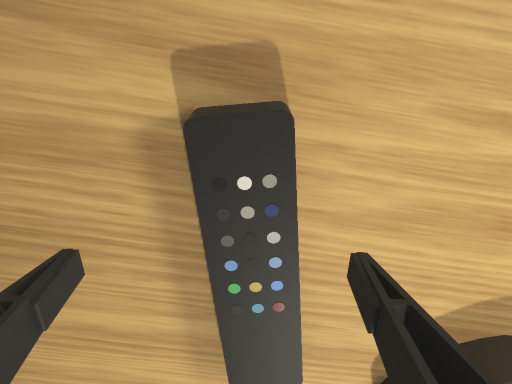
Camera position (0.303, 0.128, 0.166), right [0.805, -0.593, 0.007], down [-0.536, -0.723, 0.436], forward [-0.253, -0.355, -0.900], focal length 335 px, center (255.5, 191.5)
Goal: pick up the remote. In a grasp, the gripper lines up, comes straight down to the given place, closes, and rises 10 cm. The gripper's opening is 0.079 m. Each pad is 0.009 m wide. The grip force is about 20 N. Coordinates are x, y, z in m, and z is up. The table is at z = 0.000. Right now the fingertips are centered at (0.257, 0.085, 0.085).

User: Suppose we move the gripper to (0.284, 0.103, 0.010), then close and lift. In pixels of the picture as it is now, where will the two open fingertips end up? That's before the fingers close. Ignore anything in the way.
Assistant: (166, 104) and (338, 107)

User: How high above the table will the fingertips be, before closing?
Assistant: 0.010 m

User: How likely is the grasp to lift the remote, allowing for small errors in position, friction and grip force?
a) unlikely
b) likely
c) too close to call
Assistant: c

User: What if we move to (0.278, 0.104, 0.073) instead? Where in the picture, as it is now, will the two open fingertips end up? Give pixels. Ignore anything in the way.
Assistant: (97, 157) and (367, 161)

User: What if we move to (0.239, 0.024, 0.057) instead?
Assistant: (189, 330) and (364, 332)

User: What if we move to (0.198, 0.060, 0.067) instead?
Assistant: (52, 341) and (242, 343)

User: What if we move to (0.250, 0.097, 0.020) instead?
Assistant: (115, 164) and (285, 166)

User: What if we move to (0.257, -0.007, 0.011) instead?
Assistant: (260, 285) and (393, 286)

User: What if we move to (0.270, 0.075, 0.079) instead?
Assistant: (141, 250) and (393, 253)
